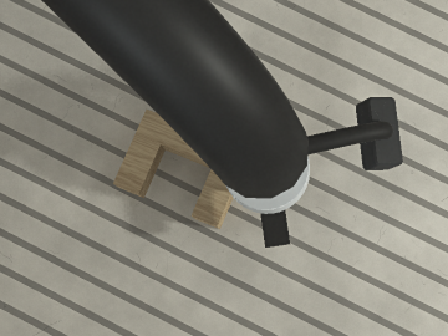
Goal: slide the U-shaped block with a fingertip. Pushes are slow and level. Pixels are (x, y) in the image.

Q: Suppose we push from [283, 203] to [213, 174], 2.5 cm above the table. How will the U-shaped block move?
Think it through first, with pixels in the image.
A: In the image, it goes mostly left.
The center of mass is at [186, 163].
The push's line passes through the center of mass.
Pushing left, through the center of mass, slides it with almost no turn.
Answer: It slides along with almost no turn.
